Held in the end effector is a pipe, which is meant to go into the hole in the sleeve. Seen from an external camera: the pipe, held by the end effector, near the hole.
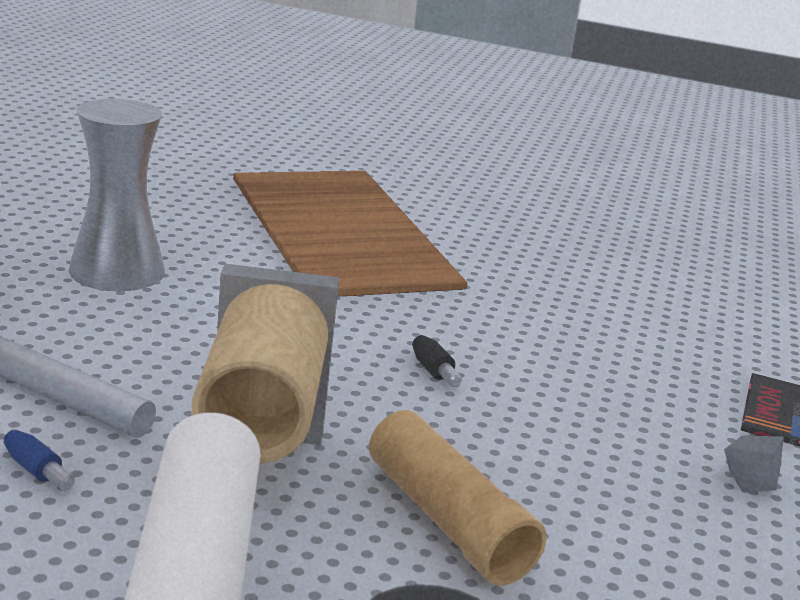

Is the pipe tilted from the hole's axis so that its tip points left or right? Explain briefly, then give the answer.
Tip at [212, 452]
50 mm back along its center line: [188, 573]
If it were straight, that would be at [175, 567]
The difference has a component of 14.9 px right
At about 4.23 px/mm, that's 14.9 / 4.23 = 3.5 mm
Its tail end leans asin(3.5 / 50) = 4° that way, so its tip points left
So: left
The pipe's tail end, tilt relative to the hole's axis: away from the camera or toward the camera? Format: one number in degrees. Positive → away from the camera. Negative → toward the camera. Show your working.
Tip at [212, 452]
50 mm back along its center line: [188, 573]
If it were straight, that would be at [175, 567]
The difference has a component of 2.2 px away from the camera
At about 3.33 px/mm, that's 2.2 / 3.33 = 0.7 mm
Its tail end leans asin(0.7 / 50) = 1° that way, so its tip points toward the camera
So: 1
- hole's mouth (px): [251, 413]
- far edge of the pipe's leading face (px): [201, 489]
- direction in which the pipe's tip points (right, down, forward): [-0.02, -0.46, 0.89]
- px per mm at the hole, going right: 3.4
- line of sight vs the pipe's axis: 35°
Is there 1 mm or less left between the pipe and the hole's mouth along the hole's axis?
no
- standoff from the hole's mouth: 22.8 mm
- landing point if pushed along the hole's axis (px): [226, 410]
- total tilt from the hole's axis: 4°
